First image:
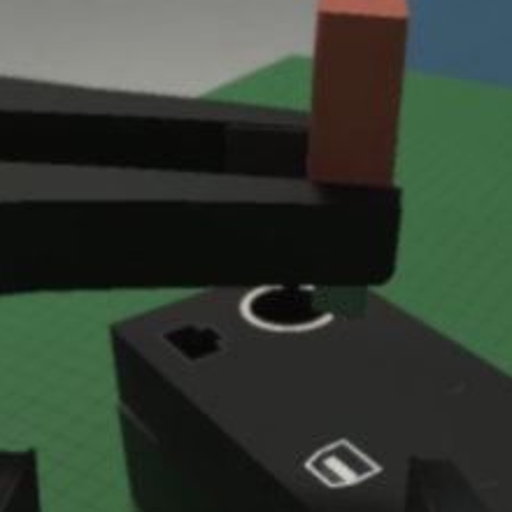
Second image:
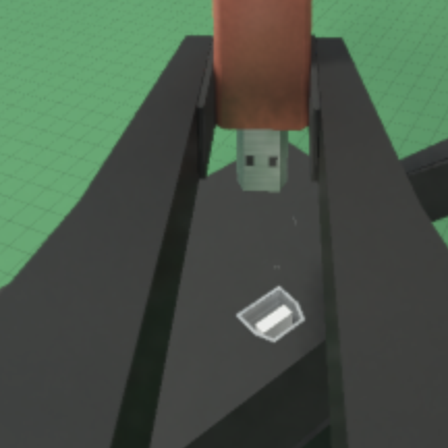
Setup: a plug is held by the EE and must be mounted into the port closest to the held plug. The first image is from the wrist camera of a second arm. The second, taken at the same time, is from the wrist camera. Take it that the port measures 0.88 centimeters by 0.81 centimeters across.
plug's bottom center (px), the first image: (338, 300)
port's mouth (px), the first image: (340, 465)
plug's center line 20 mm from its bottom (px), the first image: (348, 175)
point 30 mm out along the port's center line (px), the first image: (343, 302)
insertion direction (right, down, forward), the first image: [0.04, 0.82, 0.57]
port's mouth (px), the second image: (273, 315)
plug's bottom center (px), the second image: (262, 178)
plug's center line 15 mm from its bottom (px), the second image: (262, 95)
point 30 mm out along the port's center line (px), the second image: (257, 179)
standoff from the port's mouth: 31 mm
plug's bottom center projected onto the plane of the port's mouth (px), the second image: (278, 318)
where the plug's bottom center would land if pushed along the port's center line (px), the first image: (335, 468)
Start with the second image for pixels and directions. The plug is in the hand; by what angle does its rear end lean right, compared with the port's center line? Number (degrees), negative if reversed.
6
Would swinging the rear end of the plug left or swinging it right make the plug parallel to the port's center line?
left
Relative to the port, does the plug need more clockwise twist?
No.
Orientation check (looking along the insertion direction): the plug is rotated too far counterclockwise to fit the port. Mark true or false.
False
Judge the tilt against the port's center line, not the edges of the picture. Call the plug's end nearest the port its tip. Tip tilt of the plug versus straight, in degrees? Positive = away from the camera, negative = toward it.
-3°
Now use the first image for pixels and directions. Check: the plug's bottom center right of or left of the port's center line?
left
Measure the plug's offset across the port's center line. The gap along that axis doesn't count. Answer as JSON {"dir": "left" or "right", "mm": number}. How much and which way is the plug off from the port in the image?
{"dir": "left", "mm": 1}
